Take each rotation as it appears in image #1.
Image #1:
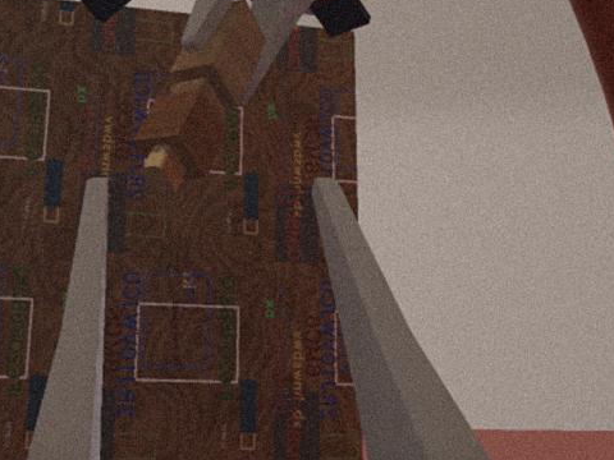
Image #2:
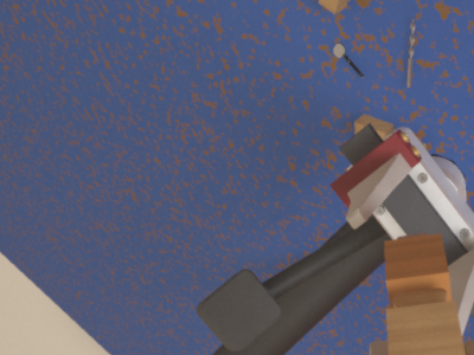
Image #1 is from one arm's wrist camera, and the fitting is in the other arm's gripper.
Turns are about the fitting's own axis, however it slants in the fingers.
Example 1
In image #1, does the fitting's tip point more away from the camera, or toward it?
toward
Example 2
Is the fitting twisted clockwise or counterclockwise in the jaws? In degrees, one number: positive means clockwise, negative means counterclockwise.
9.8
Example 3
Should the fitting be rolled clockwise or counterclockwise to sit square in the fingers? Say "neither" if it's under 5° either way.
counterclockwise
